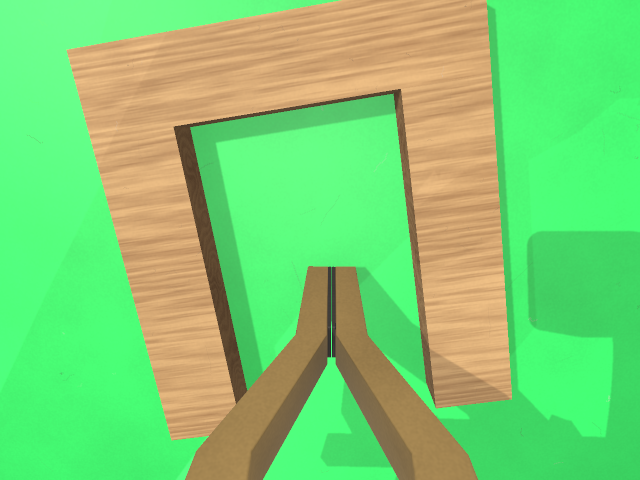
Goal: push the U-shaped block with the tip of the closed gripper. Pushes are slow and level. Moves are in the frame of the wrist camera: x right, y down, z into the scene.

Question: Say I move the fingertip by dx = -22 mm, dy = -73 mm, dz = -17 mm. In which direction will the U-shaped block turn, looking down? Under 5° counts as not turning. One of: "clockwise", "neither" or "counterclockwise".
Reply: neither

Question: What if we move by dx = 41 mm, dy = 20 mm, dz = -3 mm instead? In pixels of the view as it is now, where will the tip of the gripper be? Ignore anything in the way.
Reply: (463, 345)

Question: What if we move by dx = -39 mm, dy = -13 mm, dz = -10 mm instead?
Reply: (199, 241)

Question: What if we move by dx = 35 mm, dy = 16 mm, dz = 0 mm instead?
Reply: (442, 332)

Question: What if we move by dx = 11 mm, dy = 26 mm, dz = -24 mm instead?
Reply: (375, 390)

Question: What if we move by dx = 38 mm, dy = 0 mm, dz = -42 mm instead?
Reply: (509, 299)

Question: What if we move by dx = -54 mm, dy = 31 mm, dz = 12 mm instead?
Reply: (175, 367)
